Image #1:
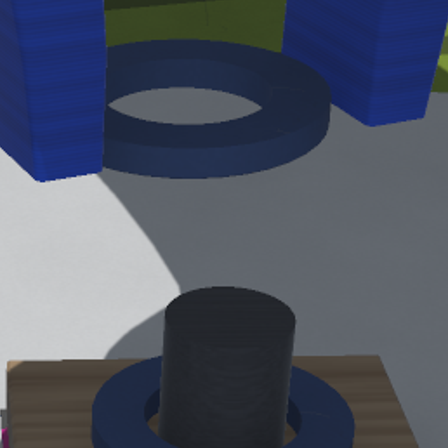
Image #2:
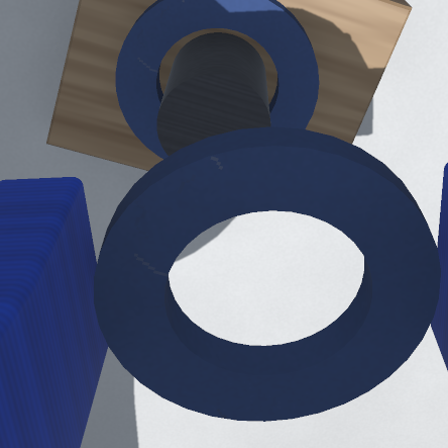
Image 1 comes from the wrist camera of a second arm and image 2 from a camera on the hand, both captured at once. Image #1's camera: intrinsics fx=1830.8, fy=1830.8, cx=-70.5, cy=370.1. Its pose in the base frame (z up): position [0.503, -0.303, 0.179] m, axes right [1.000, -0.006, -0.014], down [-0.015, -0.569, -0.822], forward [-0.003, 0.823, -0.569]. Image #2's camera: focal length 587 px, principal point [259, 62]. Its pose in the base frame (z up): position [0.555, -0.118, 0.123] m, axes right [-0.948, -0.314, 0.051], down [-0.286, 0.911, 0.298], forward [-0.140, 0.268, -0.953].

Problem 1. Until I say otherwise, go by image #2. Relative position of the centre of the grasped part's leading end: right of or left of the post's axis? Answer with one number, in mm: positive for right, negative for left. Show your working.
Leading end at [267, 271], post at [213, 127]
Gap along the axis ≈ 30.5 mm
Pushed straight on, it lands at [259, 144]
Its miss has a component of 46.2 px right
Scale that way ≈ 6.0 px/mm
Offset = 46.2 / 6.0 = 7.7 mm
So: +7.7

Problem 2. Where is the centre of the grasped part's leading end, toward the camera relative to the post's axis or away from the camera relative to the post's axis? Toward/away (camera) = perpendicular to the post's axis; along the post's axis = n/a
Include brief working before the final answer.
Image #2: leading end at [267, 271], post at [213, 127]
Image #1: leading end at [184, 120], post at [230, 316]
Let g be the gap along the axis, d the offset away from image #2's camera, and s the offset to the right in image #2
s ≈ 7.7 mm
In image #2 it looks 16.4 mm out along the axis: 0.47 g + 0.88 d - 0.07 s = 16.4
In image #1 it looks 26.5 mm out along the axis: 0.88 g + 0.42 d - 0.22 s = 26.5
Solving: g = 30.7 mm, d = 2.9 mm
So: away

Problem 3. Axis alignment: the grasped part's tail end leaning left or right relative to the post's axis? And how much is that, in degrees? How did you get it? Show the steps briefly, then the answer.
Leading end at [267, 271]
10 mm back along its center line: [272, 338]
If it were straight, that would be at [270, 338]
The difference has a component of 2.0 px right
At about 9.62 px/mm, that's 2.0 / 9.62 = 0.2 mm
Its tail end leans asin(0.2 / 10) = 1° that way, so its leading end points left
So: right, 1°
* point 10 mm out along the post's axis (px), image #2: [210, 158]
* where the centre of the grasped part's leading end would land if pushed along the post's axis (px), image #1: [172, 314]

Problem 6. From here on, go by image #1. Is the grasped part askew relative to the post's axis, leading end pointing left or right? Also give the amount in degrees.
right, 1°

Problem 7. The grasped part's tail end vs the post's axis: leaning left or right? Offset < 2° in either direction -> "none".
none
